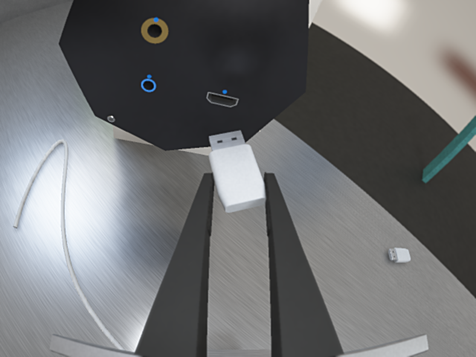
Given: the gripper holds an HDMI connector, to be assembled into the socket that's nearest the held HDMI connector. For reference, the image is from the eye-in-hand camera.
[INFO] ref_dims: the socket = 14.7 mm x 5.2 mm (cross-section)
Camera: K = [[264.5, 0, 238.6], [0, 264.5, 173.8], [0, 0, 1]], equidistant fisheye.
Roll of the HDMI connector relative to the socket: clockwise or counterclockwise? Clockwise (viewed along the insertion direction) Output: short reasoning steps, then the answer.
Across its leading end, its midline runs from [209, 139] to [240, 133]
Matched to the socket, that would run from [209, 136] to [239, 136]
So it's rolled about 17° counterclockwise
So: Counterclockwise
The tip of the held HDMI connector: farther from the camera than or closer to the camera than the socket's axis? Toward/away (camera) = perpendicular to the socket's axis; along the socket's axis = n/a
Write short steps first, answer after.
Leading end at [224, 136], socket at [222, 100]
Gap along the axis ≈ 24.4 mm
Pushed straight in, it lands at [226, 103]
Its miss has a component of 2.9 px farther from the camera
Scale that way ≈ 1.6 px/mm
Offset = 2.9 / 1.6 = 1.8 mm
So: Farther
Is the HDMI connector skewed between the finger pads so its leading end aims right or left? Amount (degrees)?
Left, 15°
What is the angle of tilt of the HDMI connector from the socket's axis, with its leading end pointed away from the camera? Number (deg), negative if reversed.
-5
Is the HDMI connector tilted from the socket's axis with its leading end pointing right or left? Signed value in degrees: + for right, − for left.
-15
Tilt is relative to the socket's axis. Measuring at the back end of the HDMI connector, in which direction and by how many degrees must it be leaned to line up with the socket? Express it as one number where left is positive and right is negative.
+15°
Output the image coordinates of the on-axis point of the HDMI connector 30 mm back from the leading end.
[242, 195]
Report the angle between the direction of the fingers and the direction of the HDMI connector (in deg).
16°
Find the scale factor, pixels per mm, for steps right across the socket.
2.0
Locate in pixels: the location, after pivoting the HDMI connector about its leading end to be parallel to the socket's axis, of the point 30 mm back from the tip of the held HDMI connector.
[222, 193]
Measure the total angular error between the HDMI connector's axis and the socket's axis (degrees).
16°
